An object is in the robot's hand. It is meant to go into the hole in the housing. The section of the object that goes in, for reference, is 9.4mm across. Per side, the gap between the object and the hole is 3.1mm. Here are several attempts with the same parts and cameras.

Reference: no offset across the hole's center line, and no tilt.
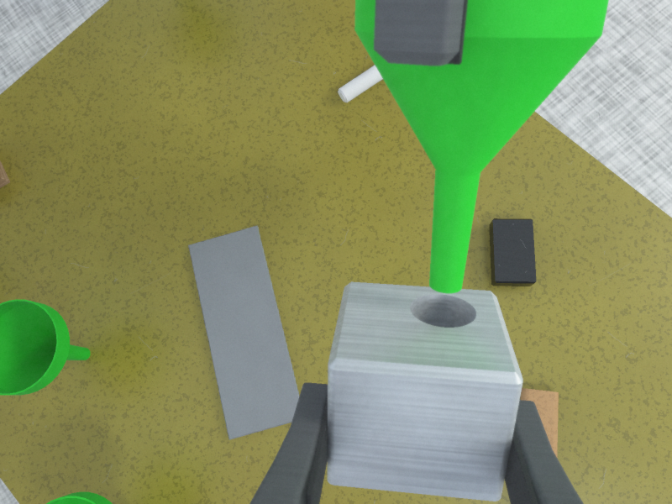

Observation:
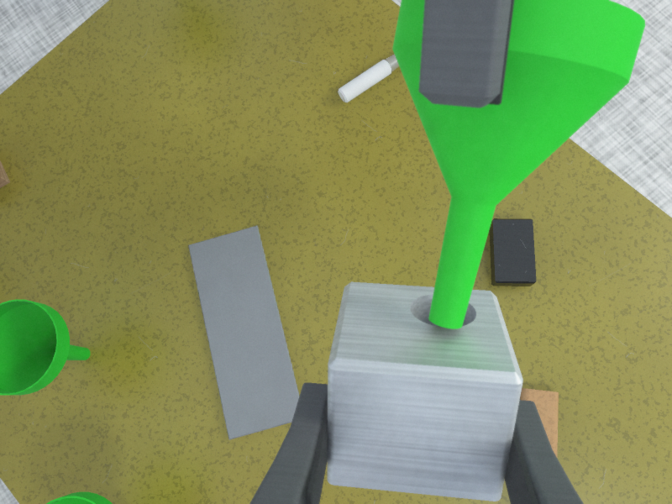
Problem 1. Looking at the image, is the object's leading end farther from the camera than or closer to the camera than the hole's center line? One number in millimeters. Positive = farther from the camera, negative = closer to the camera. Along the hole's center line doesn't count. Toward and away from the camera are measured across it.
-7.6
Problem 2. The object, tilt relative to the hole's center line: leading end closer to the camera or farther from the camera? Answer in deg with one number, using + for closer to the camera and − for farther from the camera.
12
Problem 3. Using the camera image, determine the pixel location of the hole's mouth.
[442, 310]
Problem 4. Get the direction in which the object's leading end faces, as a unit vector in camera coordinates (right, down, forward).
[-0.17, 0.96, 0.24]

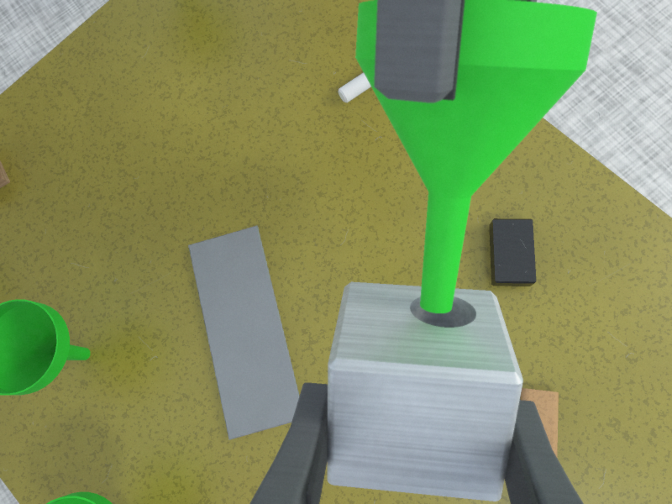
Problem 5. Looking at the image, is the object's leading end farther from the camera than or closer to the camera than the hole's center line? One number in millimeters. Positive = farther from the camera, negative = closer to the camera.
0.6
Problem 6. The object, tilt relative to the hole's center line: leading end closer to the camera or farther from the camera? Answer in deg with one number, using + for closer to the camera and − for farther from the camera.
4
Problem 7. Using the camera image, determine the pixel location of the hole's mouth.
[442, 310]
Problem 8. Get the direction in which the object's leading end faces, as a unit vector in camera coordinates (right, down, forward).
[-0.05, 0.94, 0.34]

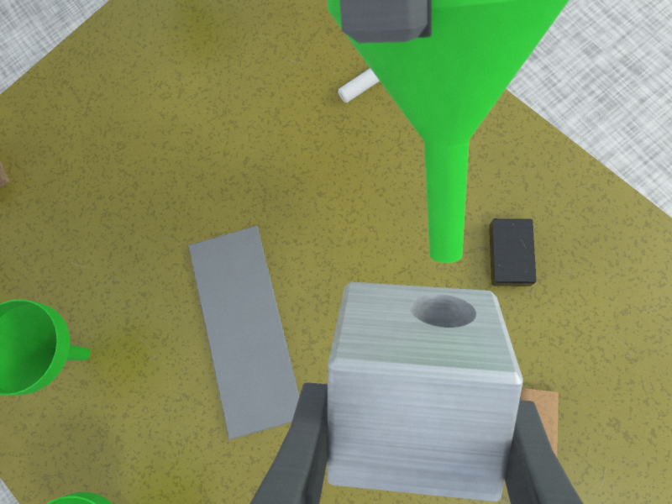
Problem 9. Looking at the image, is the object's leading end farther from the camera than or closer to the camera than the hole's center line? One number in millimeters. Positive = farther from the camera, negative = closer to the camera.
3.7
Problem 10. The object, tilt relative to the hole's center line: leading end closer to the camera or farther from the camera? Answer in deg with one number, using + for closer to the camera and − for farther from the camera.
-4
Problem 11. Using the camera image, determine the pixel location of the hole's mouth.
[442, 310]
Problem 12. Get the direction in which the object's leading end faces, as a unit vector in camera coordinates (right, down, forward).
[0.09, 0.89, 0.46]
